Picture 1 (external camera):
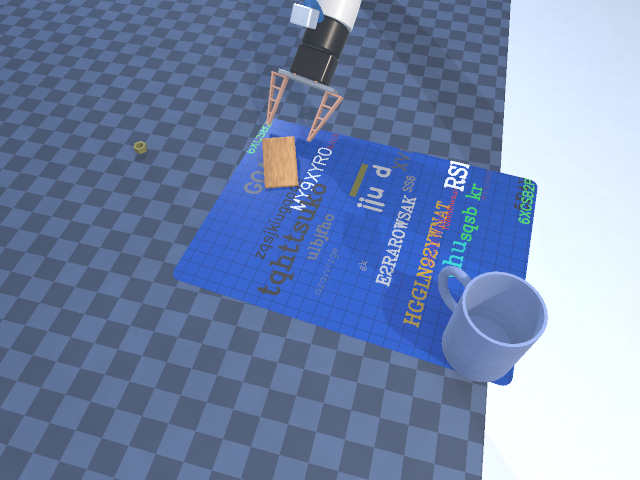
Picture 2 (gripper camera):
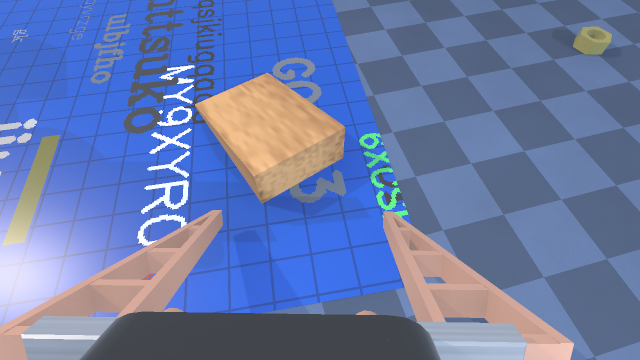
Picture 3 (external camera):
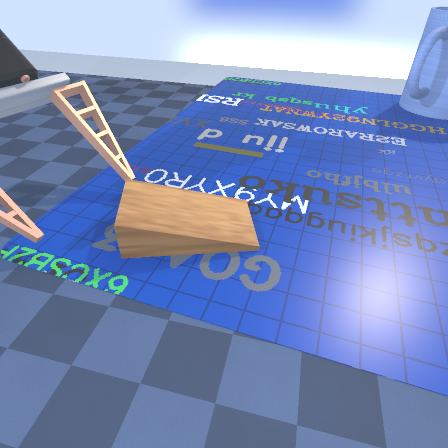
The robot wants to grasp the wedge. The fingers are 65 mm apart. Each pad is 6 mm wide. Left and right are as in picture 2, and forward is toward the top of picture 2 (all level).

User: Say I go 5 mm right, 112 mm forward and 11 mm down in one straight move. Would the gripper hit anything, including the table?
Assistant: Yes.
